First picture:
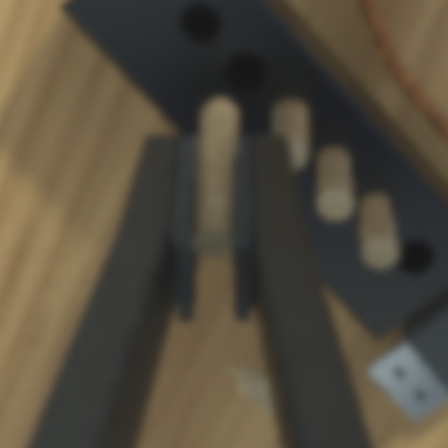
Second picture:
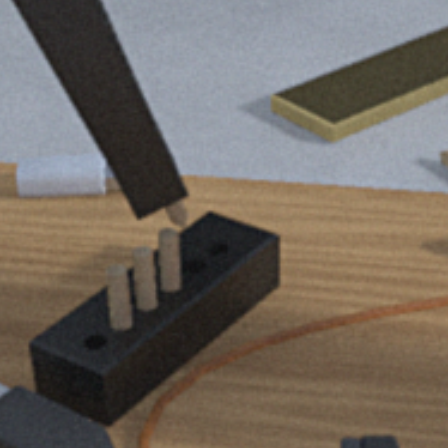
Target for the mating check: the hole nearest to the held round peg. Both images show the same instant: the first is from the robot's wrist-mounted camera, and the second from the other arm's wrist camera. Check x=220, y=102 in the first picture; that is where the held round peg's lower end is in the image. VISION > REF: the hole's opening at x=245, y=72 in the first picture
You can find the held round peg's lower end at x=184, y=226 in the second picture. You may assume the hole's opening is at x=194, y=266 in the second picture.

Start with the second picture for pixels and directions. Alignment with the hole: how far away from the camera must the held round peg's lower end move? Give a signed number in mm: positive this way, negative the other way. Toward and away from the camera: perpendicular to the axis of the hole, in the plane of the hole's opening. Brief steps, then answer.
The second picture: leading end at x=184, y=226, hole at x=194, y=266
The first picture: leading end at x=220, y=102, hole at x=245, y=72
Let g be the gap along the axis, d the offset away from the second picture's camera, and s the offset to the right in the second picture
s ≈ -2.1 mm
In the second picture it looks 10.1 mm out along the axis: 0.85 g + 0.53 d = 10.1
In the first picture it looks -2.8 mm across the axis (right is positive): -1.0 d + 0.01 s = -2.8
Solving: g = 10.1 mm, d = 2.8 mm
So: -2.8
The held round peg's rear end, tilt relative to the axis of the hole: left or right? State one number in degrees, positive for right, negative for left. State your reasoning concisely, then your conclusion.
Leading end at x=184, y=226
10 mm back along its center line: x=169, y=196
If it were straight, that would be at x=182, y=191
The difference has a component of 13.3 px left
At about 3.99 px/mm, that's 13.3 / 3.99 = 3.3 mm
Its rear end leans asin(3.3 / 10) = 19° that way, so its leading end points right
So: -19
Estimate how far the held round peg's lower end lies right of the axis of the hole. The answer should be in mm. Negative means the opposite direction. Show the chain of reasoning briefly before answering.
Leading end at x=184, y=226, hole at x=194, y=266
Gap along the axis ≈ 10.2 mm
Pushed straight in, it lands at x=186, y=260
Its miss has a component of 7.9 px left
Scale that way ≈ 3.84 px/mm
Offset = 7.9 / 3.84 = 2.1 mm
So: -2.1
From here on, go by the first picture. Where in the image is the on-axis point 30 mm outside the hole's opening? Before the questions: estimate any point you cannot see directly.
x=235, y=136
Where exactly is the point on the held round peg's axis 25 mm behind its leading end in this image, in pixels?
x=214, y=222
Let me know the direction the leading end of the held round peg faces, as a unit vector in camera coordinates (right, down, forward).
[0.00, -0.65, 0.76]
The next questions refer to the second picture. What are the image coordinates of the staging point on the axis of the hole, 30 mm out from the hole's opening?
x=189, y=160
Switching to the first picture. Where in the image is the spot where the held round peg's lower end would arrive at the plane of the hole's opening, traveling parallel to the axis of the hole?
x=224, y=82
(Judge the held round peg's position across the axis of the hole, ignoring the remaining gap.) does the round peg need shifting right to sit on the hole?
yes
